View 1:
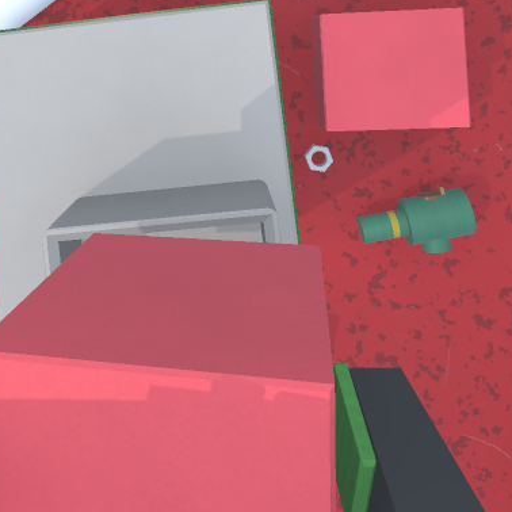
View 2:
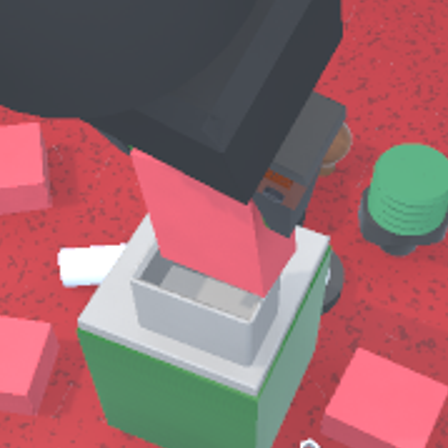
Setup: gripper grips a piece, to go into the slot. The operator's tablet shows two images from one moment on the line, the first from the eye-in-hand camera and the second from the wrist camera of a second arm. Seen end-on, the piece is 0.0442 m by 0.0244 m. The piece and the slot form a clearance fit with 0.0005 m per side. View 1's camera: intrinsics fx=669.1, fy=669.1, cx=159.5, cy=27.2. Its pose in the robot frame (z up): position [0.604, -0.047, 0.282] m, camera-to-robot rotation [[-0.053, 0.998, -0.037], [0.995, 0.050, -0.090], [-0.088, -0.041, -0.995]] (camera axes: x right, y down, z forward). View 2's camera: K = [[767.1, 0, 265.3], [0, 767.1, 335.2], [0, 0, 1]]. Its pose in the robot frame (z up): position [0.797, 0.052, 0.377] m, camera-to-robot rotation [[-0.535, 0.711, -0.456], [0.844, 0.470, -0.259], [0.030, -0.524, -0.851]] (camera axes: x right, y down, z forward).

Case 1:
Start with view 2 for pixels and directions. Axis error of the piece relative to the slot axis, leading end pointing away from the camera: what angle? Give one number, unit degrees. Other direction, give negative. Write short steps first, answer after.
Leading end at [228, 254]
30 mm back along its center line: [218, 197]
If it were straight, that would be at [227, 200]
The difference has a component of 2.9 px farther from the camera
At about 2.24 px/mm, that's 2.9 / 2.24 = 1.3 mm
Its rear end leans asin(1.3 / 30) = 2° that way, so its leading end points closer to the camera
So: -2
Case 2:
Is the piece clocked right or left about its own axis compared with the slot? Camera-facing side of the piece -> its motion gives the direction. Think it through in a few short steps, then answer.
Across its leading end, its midline runs from [180, 235] to [279, 274]
Matched to the slot, that would run from [177, 240] to [282, 269]
So it's rolled about 7° left
So: left
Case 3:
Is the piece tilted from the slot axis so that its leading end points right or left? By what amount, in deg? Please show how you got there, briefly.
Leading end at [228, 254]
30 mm back along its center line: [218, 197]
If it were straight, that would be at [227, 200]
The difference has a component of 9.6 px left
At about 2.95 px/mm, that's 9.6 / 2.95 = 3.3 mm
Its rear end leans asin(3.3 / 30) = 6° that way, so its leading end points right
So: 6 degrees right
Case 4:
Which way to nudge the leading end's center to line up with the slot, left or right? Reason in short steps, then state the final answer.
Leading end at [228, 254], slot at [206, 270]
Gap along the axis ≈ 12.2 mm
Pushed straight in, it lands at [229, 273]
Its miss has a component of 22.9 px right
Scale that way ≈ 2.59 px/mm
Offset = 22.9 / 2.59 = 8.8 mm
So: left
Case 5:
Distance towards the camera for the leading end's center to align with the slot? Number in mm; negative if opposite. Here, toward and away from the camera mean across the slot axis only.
-2.0
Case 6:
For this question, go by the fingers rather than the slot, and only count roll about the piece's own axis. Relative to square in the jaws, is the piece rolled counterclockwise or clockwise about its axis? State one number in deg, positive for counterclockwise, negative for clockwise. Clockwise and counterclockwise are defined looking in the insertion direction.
0
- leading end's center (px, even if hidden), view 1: [203, 301]
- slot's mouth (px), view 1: [165, 294]
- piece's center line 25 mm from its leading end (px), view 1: [182, 361]
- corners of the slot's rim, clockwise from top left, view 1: [56, 243], [264, 224], [278, 346], [68, 362]
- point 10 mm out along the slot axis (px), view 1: [161, 311]
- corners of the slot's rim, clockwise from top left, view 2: [168, 228], [272, 265], [246, 315], [138, 275]
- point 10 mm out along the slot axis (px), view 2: [205, 254]
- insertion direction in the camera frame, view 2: [-0.03, 0.52, 0.85]
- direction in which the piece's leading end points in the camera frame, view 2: [0.08, 0.55, 0.83]
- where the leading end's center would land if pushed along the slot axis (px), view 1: [205, 280]
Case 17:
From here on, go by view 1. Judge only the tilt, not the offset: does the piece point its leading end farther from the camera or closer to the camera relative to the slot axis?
closer
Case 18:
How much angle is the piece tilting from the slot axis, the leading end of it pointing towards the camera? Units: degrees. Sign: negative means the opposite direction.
+2
